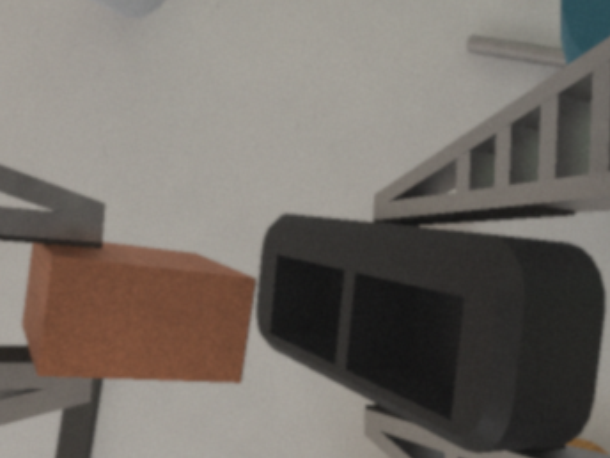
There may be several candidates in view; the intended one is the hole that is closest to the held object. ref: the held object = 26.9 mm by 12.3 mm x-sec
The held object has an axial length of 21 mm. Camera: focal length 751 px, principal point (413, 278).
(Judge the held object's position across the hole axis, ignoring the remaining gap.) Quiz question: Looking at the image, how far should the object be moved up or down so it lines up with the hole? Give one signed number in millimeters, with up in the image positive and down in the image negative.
-3.2 mm
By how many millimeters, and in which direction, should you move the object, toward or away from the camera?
1.7 mm toward the camera
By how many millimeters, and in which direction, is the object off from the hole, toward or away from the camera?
1.7 mm away from the camera
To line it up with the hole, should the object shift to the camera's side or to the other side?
the camera's side
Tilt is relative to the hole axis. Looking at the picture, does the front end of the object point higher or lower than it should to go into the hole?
lower
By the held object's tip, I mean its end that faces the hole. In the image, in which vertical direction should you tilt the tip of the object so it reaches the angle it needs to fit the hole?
Up
